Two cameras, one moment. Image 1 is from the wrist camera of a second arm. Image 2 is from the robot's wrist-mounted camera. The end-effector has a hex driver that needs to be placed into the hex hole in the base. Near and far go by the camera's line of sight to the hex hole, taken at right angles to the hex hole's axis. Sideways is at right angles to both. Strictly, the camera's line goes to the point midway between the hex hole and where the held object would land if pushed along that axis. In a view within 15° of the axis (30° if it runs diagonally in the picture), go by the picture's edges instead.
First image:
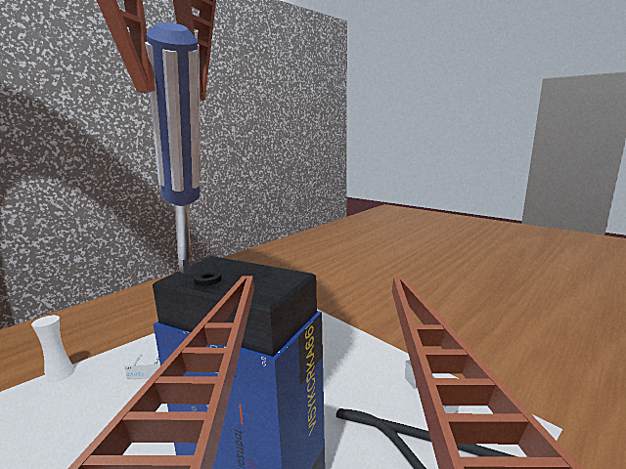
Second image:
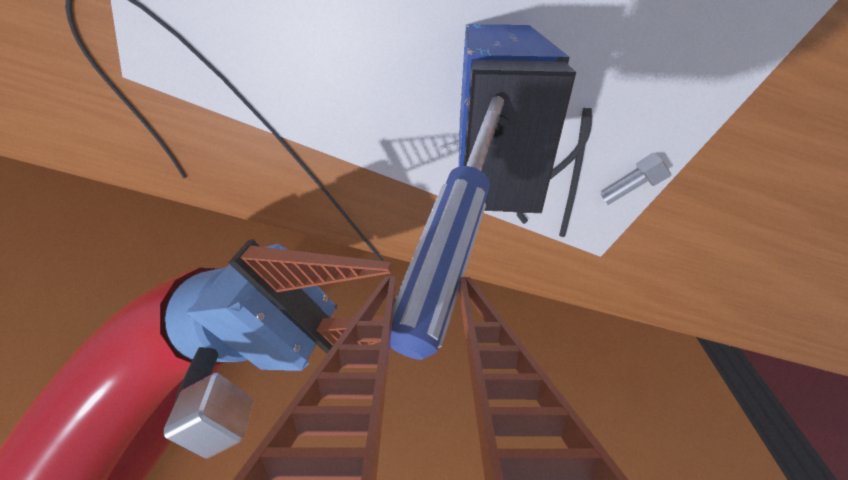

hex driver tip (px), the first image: (185, 270)
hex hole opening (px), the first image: (207, 275)
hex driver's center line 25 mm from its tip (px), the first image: (183, 232)
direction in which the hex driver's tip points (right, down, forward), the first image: [-0.19, 0.75, 0.63]
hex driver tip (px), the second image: (497, 101)
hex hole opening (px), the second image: (496, 131)
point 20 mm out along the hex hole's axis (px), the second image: (500, 149)
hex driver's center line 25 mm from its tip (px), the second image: (483, 141)
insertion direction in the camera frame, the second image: [0.09, -0.60, 0.79]
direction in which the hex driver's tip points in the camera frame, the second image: [0.33, -0.81, 0.48]
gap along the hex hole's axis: 0.0011 m
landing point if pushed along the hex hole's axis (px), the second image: (497, 100)
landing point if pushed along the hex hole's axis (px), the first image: (185, 272)

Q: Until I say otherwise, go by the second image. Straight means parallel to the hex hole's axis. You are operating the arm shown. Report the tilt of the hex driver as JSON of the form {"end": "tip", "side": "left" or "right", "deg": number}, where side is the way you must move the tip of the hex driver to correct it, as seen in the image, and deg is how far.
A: {"end": "tip", "side": "left", "deg": 21}

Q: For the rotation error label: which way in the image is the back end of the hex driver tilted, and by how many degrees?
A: Left, 21°

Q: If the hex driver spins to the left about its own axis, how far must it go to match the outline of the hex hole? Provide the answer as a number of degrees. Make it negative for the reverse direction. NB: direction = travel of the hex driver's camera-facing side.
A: 0

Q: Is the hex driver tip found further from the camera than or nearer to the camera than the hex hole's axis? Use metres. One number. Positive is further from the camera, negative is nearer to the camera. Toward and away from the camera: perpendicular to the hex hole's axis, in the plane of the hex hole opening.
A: -0.0129

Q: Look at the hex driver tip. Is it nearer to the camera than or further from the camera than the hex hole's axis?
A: nearer

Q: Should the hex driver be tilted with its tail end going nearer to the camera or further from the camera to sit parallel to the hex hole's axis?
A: nearer

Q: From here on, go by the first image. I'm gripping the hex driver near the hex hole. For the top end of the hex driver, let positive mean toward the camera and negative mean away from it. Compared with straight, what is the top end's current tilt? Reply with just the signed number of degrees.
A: 25
